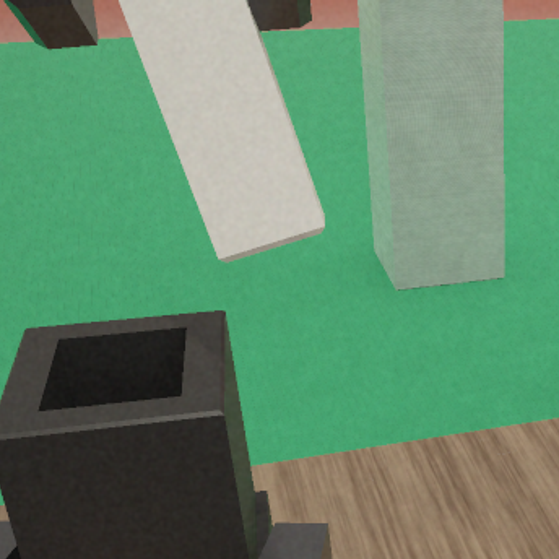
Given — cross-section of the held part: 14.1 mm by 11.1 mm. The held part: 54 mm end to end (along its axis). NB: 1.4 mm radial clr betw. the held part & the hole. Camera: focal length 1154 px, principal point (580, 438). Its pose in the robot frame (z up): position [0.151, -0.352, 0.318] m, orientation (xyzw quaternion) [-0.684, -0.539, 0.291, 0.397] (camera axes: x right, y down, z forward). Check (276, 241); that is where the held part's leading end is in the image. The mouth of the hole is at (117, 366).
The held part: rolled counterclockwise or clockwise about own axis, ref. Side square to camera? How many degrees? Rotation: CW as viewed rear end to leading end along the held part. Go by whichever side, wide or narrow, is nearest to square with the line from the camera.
Clockwise, 4°

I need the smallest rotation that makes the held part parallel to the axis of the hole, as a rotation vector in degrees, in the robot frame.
[-13, 16, 0]

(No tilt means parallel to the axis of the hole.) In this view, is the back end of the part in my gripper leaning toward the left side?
Yes

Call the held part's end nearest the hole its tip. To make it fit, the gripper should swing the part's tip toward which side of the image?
Left

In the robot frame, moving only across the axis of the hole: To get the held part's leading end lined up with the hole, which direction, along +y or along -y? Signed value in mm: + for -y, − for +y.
18.6

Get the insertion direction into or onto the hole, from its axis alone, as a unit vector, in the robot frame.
[0.00, 0.02, -1.00]

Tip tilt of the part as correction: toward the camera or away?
As correction, the tip should be tilted 17° away from the camera.

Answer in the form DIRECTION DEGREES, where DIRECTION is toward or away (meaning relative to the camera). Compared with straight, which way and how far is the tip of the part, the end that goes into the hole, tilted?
toward 17

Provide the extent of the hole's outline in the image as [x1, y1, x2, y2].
[37, 327, 186, 411]

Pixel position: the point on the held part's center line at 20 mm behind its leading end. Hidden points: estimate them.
(207, 52)

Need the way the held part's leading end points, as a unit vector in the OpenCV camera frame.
[0.27, 0.91, 0.31]

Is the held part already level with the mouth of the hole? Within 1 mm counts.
No

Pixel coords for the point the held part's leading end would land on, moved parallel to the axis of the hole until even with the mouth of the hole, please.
(290, 348)

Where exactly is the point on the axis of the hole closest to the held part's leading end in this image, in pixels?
(93, 257)

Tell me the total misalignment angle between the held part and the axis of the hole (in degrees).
20°
